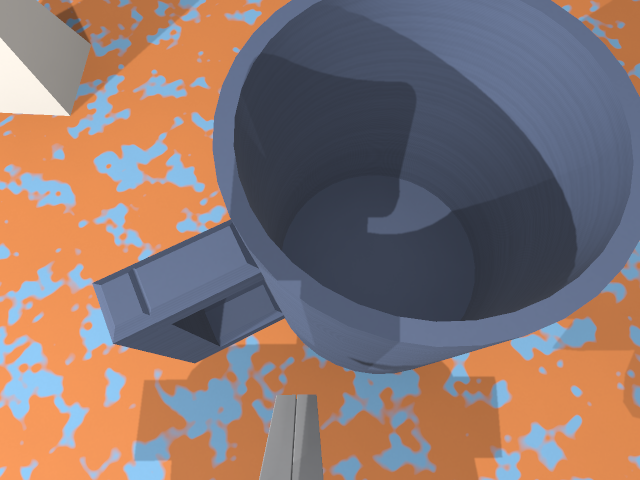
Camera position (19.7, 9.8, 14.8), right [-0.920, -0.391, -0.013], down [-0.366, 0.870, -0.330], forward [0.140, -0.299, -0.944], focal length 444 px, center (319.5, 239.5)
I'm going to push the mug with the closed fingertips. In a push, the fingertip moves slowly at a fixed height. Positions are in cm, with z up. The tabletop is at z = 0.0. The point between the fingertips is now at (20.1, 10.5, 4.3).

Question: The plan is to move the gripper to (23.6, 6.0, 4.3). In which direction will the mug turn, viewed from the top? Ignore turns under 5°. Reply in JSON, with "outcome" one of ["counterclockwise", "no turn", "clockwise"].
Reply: {"outcome": "clockwise"}

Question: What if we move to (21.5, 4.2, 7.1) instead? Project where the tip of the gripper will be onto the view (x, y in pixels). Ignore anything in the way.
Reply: (348, 95)
